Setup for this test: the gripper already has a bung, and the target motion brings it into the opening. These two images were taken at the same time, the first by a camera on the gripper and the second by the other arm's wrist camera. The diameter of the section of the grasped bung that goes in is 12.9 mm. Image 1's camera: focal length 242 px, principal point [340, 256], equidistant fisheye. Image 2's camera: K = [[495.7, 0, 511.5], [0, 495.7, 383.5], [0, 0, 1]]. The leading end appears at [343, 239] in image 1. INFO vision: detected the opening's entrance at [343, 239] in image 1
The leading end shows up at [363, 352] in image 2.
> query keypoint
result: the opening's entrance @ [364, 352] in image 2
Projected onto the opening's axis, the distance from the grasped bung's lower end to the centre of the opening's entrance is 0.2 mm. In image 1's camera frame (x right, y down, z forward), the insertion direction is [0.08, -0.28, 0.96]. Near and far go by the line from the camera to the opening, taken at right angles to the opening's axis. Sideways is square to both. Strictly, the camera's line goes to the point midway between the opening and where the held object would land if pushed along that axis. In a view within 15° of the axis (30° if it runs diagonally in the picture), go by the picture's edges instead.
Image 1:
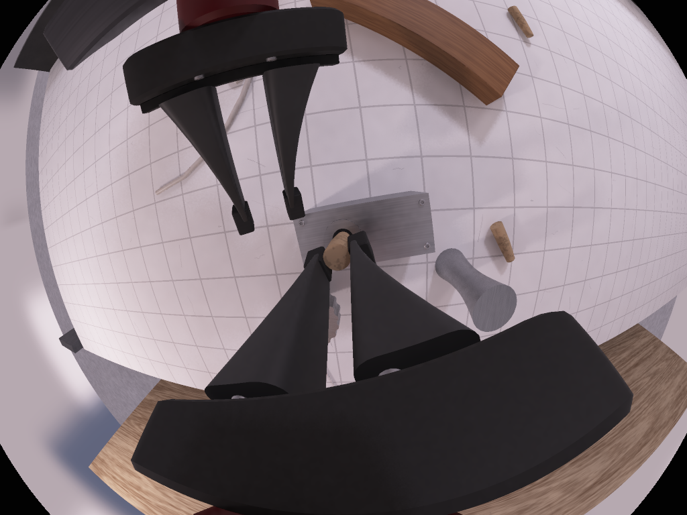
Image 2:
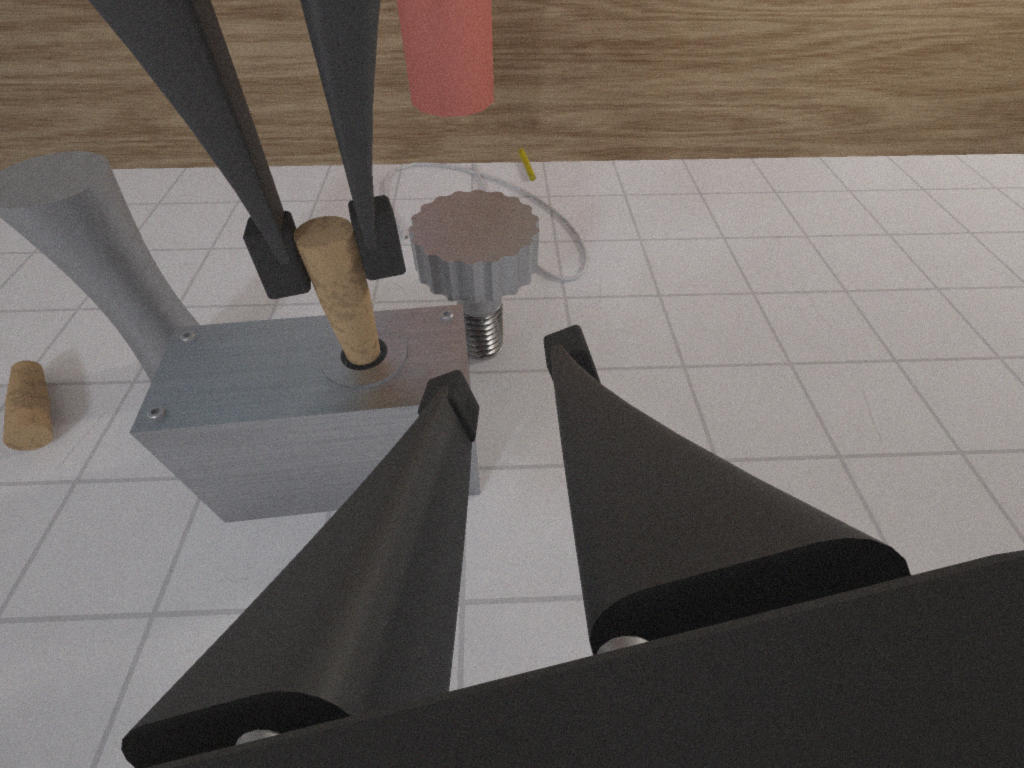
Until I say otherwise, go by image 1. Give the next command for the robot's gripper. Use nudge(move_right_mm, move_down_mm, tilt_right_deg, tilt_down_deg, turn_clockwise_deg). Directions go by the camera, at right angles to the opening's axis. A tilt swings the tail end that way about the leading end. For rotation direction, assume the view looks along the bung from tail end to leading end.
nudge(-0.1, 0.0, 0, 0, 0)
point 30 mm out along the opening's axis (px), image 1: [339, 251]
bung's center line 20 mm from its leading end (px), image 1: [340, 246]
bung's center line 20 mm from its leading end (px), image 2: [346, 301]
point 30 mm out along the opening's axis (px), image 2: [336, 271]
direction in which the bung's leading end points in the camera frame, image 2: [-0.01, 0.64, 0.77]
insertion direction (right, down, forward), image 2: [0.00, 0.64, 0.77]
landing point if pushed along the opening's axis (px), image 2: [363, 352]
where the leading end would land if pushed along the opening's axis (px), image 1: [343, 239]
